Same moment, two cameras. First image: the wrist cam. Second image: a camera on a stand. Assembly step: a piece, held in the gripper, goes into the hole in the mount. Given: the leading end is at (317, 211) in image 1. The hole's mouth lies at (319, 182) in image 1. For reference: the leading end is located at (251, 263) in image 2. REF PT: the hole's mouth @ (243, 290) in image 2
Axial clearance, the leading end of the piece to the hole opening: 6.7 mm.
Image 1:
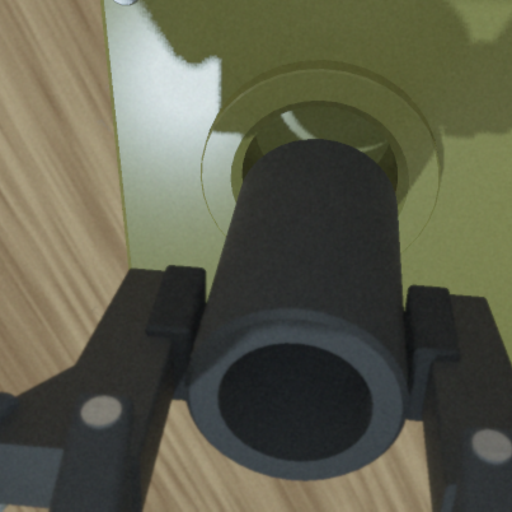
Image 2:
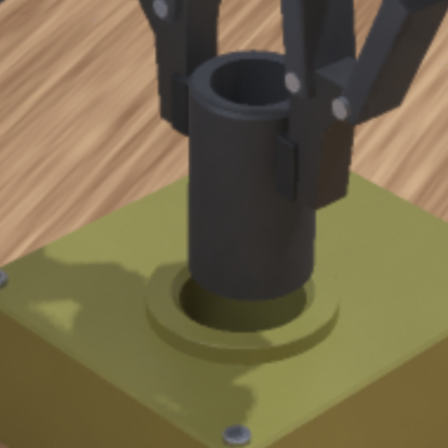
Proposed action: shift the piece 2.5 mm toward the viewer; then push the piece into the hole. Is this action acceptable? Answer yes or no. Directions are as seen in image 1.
Yes. It's already straight, so go ahead.
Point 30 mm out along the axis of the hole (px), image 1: (313, 272)
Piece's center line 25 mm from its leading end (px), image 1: (308, 289)
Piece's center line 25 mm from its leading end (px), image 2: (253, 176)
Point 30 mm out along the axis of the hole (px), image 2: (244, 185)
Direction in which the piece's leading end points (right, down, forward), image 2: [-0.06, 0.84, 0.54]
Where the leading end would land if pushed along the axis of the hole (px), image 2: (250, 286)
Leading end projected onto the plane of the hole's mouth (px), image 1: (318, 193)

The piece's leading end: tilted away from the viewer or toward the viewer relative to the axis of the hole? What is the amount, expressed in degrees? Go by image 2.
1.6° away

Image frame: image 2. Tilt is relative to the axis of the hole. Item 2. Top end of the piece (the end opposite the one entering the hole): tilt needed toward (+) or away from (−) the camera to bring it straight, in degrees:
-1.6°
